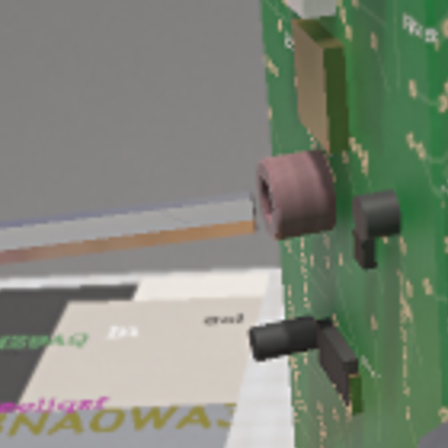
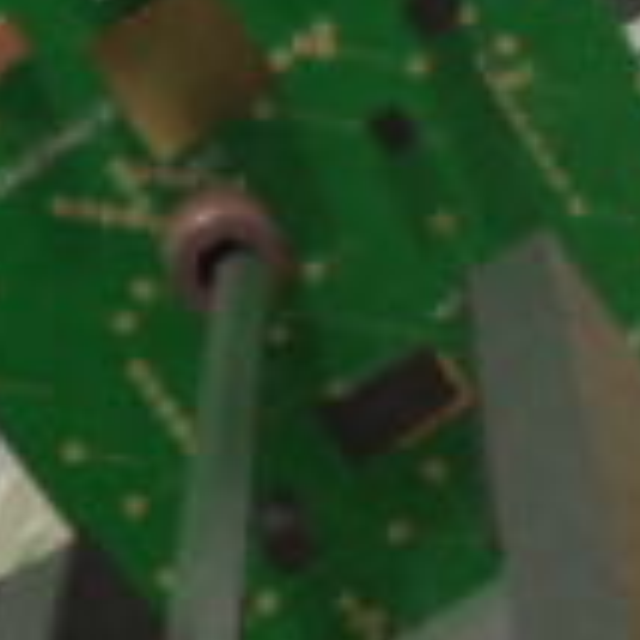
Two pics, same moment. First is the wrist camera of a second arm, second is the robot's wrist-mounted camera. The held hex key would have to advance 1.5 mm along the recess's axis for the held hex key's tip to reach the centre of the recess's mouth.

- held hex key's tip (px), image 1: (255, 212)
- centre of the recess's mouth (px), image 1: (266, 200)
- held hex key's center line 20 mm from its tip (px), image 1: (56, 236)
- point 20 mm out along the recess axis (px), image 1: (71, 236)
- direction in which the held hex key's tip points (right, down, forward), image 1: [0.97, -0.10, 0.23]
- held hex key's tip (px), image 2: (244, 275)
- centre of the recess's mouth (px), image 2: (228, 267)
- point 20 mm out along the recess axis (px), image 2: (256, 359)
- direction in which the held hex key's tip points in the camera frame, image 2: [0.00, -0.27, 0.96]
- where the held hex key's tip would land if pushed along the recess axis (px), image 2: (242, 269)
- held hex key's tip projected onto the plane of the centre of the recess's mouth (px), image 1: (268, 209)

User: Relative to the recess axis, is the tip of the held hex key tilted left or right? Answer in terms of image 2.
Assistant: right

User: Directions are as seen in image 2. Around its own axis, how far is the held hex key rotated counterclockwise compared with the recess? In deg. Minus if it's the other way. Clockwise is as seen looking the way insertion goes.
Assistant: 3

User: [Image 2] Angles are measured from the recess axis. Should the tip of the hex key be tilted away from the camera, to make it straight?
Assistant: Yes

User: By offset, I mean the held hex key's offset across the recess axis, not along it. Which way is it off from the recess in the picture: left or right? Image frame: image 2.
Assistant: Right

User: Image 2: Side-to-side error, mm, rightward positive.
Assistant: 1 mm
